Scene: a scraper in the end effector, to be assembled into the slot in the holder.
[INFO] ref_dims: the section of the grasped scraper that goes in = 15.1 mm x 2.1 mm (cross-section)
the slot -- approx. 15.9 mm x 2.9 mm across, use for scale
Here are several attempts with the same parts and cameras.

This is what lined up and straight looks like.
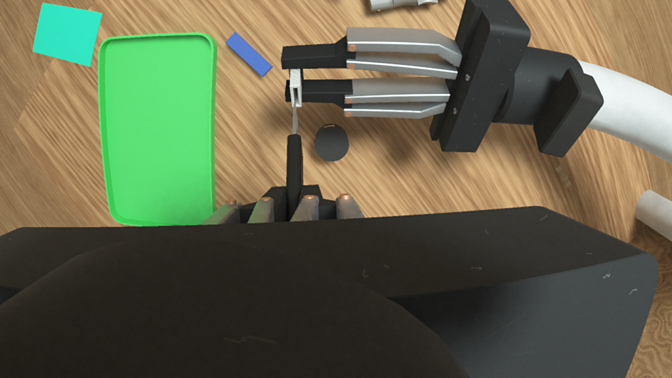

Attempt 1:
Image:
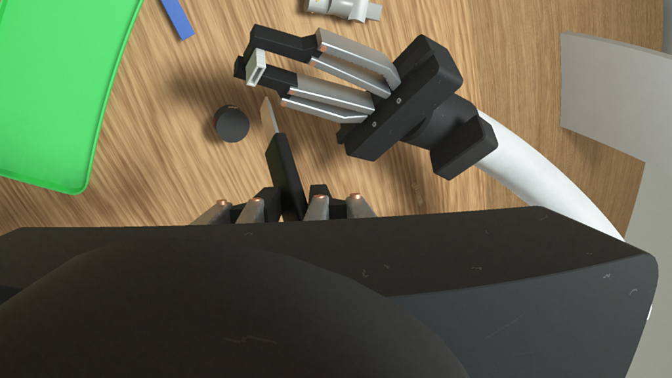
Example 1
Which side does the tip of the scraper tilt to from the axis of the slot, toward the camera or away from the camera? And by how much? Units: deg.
4° toward
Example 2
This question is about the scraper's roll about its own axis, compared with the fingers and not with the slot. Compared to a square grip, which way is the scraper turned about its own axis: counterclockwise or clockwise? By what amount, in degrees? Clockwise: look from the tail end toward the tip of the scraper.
25° clockwise
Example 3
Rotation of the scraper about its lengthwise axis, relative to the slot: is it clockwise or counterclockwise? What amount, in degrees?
8° counterclockwise
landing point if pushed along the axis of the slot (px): (261, 73)
